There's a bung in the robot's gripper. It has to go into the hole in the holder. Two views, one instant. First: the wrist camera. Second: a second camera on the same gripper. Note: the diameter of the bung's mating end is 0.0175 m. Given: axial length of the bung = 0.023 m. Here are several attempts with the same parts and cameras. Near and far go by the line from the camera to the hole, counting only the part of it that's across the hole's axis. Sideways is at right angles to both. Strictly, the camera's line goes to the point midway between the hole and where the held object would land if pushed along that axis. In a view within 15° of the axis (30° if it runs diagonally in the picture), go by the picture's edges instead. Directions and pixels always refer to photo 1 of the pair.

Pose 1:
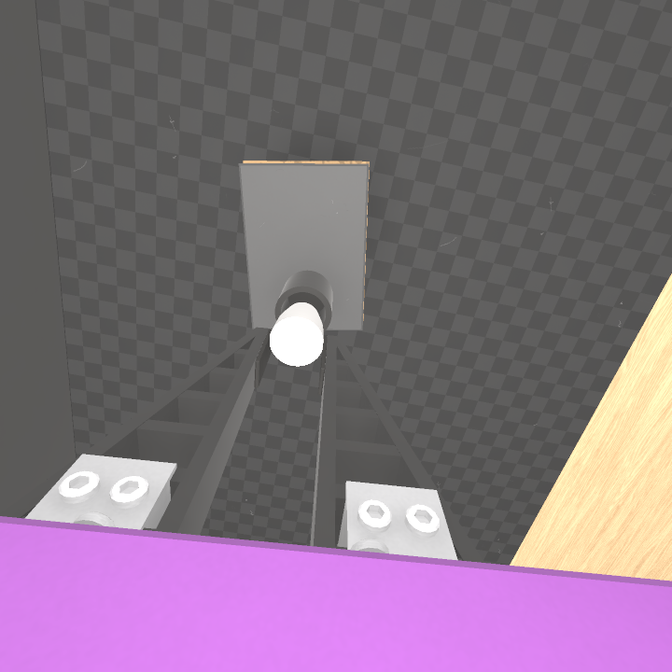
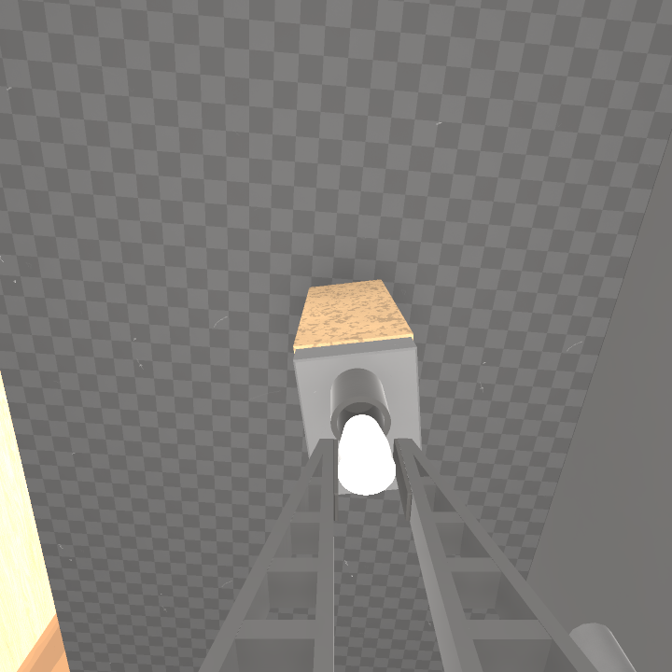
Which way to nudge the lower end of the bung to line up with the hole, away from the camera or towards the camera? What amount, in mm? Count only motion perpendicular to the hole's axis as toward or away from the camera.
0 mm
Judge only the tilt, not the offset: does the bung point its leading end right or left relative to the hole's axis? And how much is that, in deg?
0 degrees
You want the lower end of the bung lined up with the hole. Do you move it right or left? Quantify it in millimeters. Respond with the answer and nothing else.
0 mm
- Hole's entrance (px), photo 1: [303, 313]
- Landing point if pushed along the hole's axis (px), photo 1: [303, 313]
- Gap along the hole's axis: 5 mm

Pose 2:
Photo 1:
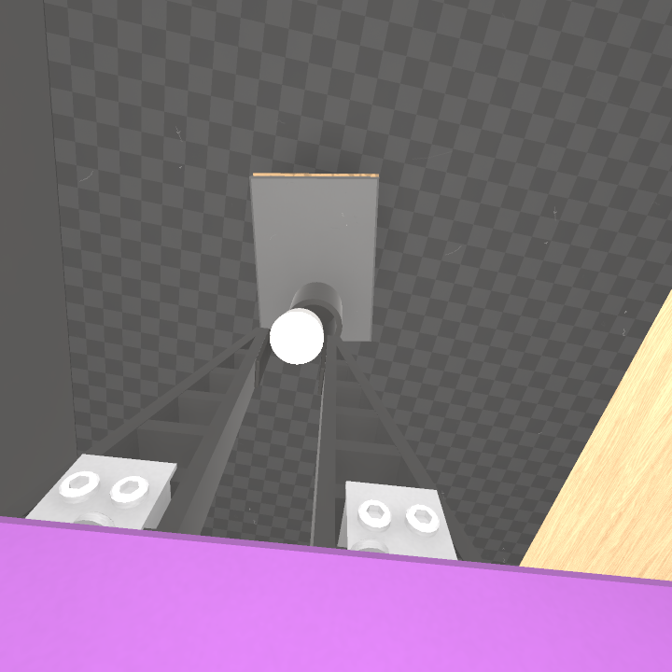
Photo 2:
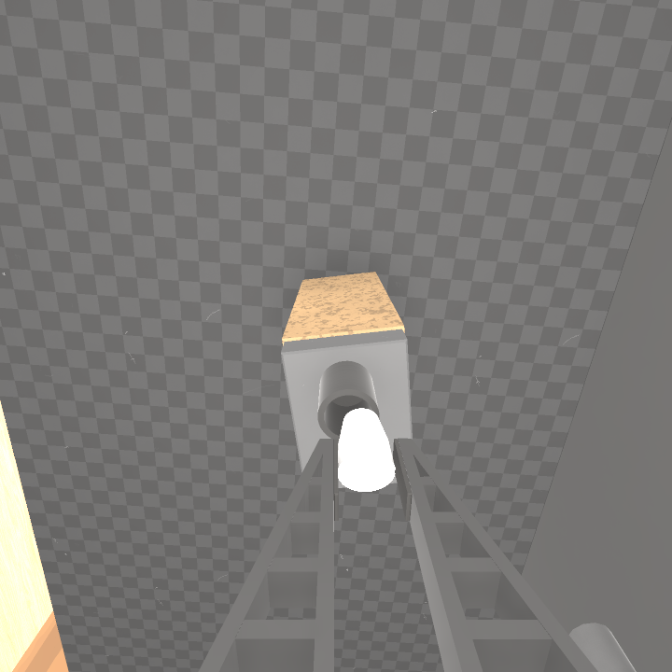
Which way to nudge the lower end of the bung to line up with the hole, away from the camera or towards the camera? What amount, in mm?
0 mm
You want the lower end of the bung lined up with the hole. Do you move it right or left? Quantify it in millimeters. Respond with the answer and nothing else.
Right, 5 mm
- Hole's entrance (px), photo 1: [313, 326]
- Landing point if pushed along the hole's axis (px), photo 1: [302, 323]
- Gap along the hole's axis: 3 mm

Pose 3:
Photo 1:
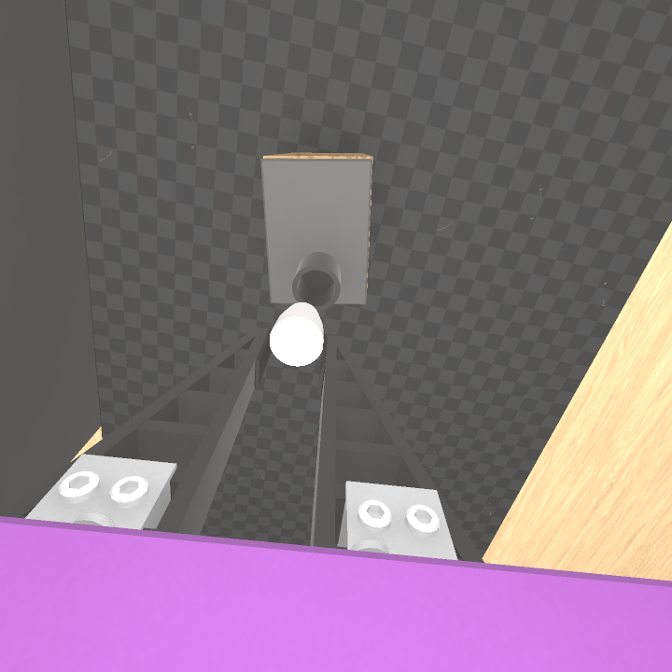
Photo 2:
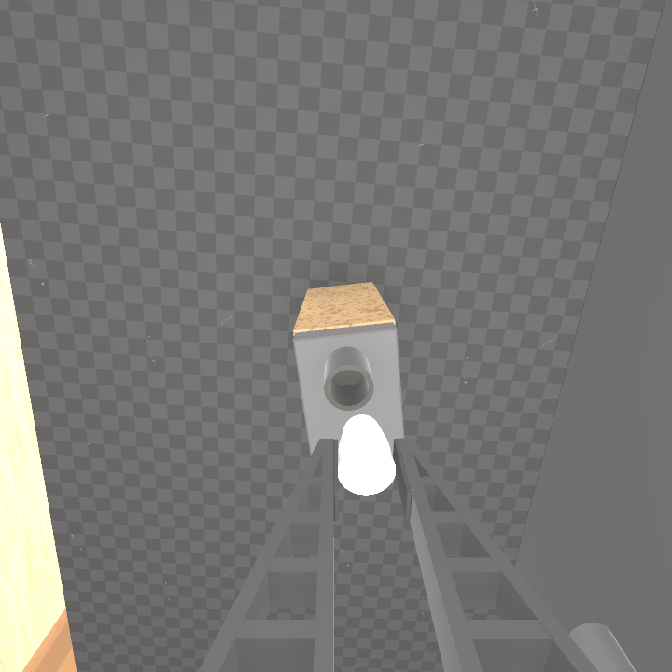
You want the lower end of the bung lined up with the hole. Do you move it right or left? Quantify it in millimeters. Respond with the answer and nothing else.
Right, 3 mm
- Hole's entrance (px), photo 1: [316, 288]
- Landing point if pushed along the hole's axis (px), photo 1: [309, 287]
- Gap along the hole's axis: 37 mm

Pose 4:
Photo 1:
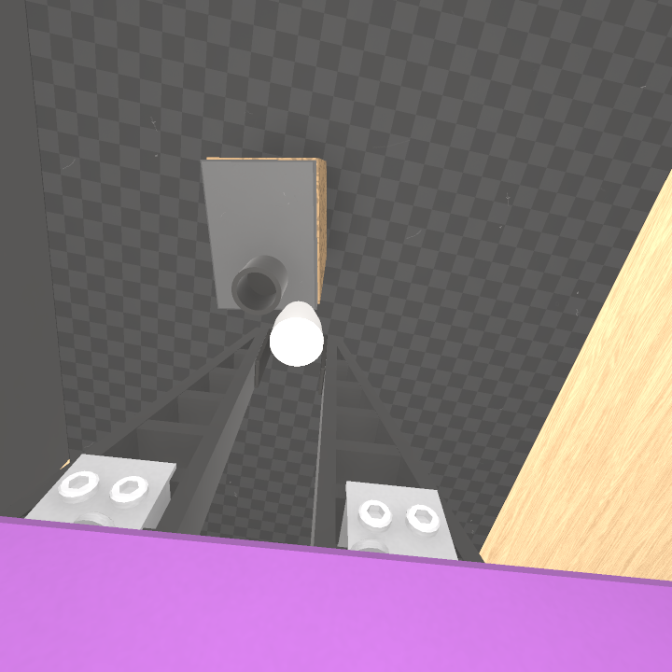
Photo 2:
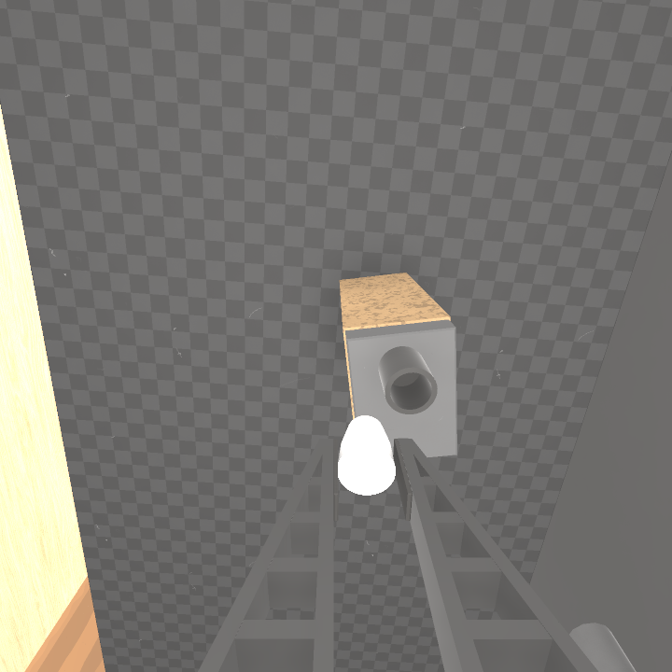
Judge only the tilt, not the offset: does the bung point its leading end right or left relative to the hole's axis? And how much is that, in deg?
Left, 4 degrees
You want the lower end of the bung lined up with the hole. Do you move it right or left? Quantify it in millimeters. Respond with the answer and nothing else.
Left, 21 mm
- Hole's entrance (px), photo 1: [256, 291]
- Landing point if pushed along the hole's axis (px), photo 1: [304, 294]
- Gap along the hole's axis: 29 mm

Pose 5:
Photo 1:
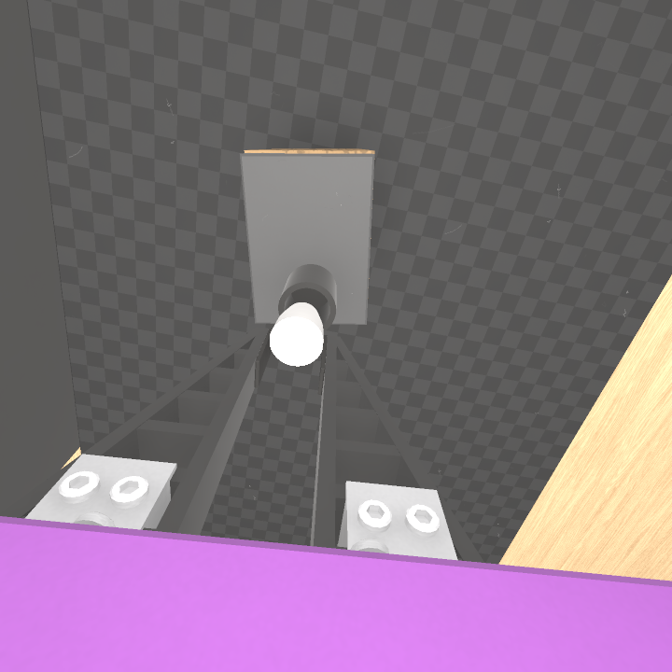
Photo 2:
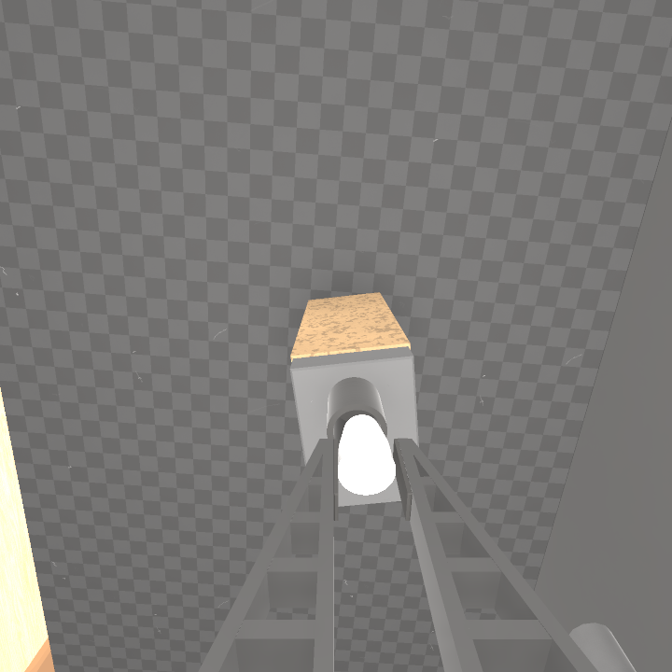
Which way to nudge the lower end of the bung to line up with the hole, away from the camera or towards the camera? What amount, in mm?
Towards, 3 mm
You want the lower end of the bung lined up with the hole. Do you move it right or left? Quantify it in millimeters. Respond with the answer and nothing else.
Right, 1 mm
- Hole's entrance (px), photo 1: [307, 309]
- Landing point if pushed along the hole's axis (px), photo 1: [302, 314]
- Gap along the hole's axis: 3 mm

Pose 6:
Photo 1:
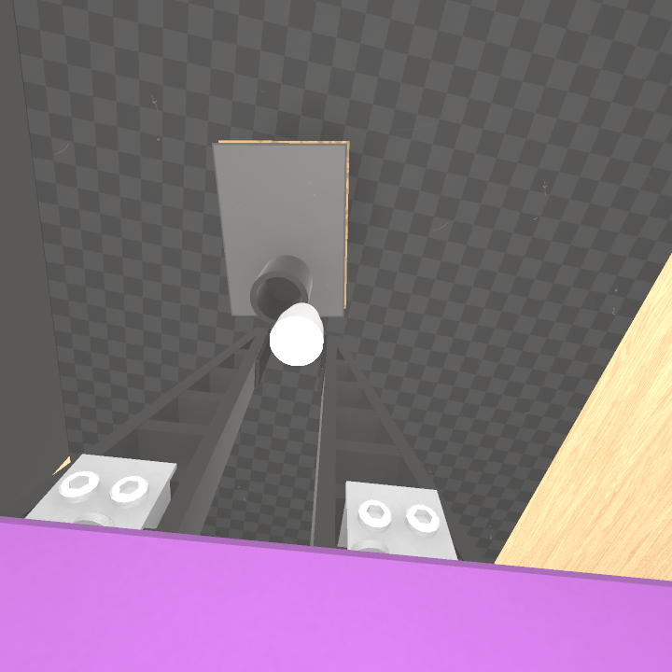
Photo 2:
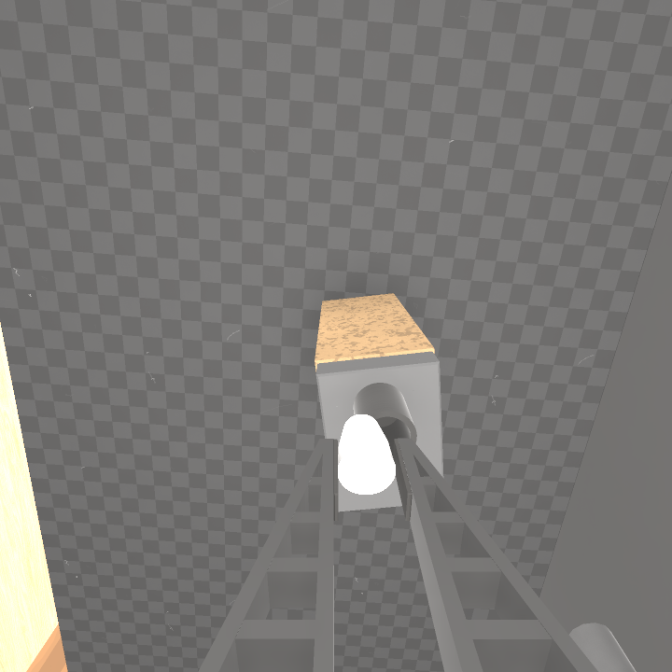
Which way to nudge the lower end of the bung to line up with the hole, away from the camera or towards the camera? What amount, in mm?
Towards, 3 mm
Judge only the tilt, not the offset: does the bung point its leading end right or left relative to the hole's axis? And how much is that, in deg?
Right, 1 degree
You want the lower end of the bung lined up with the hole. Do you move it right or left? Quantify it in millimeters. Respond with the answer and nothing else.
Left, 11 mm
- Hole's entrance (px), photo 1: [279, 299]
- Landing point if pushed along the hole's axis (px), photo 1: [303, 315]
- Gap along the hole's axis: 3 mm
